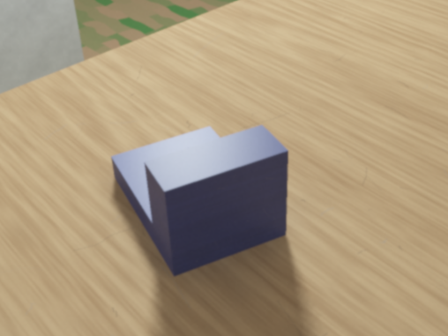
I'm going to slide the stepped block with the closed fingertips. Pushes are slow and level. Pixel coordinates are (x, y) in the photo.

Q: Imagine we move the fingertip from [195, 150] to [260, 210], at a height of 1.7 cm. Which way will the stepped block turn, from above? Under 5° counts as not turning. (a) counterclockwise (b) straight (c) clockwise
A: c
